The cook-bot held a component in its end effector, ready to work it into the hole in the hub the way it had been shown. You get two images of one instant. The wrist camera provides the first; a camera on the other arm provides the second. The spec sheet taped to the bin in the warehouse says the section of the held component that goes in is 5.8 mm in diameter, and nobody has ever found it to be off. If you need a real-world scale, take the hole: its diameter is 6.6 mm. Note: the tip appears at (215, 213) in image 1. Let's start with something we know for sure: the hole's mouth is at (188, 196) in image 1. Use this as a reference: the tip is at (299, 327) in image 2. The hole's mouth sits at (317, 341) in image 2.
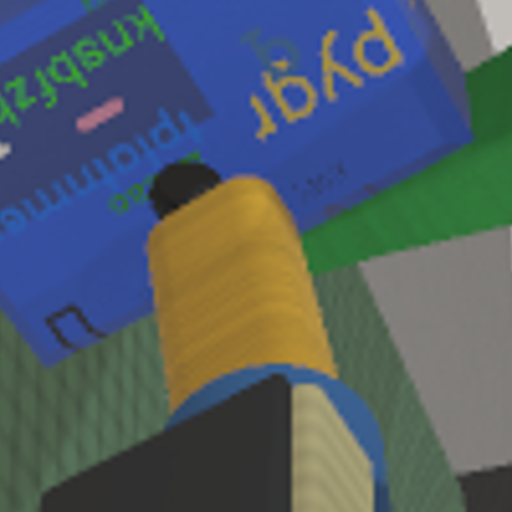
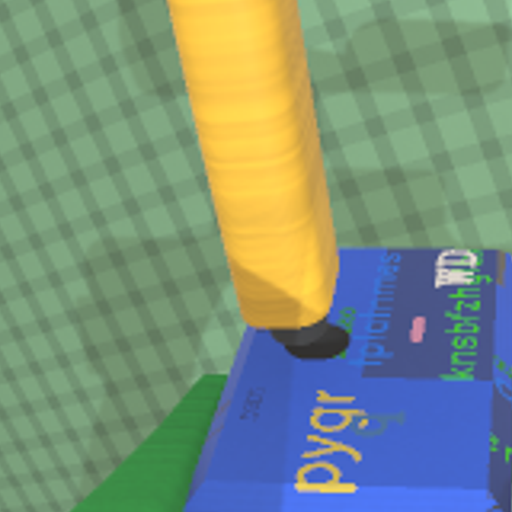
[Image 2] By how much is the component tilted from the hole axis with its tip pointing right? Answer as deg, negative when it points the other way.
4
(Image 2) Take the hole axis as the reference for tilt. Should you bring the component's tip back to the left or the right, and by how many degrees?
The left, 4°
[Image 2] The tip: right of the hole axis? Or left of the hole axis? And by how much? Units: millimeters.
2 mm left
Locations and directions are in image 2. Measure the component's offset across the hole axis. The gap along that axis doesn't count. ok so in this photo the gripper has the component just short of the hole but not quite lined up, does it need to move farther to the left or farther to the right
farther to the right
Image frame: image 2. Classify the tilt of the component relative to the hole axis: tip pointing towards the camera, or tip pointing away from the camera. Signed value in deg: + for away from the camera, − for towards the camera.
6
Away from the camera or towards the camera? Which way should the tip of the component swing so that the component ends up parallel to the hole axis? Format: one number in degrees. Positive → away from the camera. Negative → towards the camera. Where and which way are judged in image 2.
-6
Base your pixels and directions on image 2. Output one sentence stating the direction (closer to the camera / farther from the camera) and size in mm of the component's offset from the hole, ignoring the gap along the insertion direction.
The component is 2 mm closer to the camera.
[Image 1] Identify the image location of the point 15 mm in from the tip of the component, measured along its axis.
(234, 298)
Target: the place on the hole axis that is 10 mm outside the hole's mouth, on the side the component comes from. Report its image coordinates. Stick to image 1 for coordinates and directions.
(183, 253)
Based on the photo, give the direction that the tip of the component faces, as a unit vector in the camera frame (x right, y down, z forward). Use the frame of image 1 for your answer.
[-0.13, -0.63, 0.77]
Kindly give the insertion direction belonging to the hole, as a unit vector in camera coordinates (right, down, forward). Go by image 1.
[-0.01, -0.64, 0.76]
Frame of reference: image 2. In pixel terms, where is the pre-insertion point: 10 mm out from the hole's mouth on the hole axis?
(308, 254)
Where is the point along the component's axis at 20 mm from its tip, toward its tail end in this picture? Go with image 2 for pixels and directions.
(263, 149)
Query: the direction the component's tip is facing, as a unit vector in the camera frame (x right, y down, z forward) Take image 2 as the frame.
[0.09, 0.71, 0.70]
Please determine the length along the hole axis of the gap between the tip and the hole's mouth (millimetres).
3
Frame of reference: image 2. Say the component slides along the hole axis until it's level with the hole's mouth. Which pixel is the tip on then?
(302, 353)
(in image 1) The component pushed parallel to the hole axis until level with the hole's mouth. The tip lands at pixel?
(216, 196)
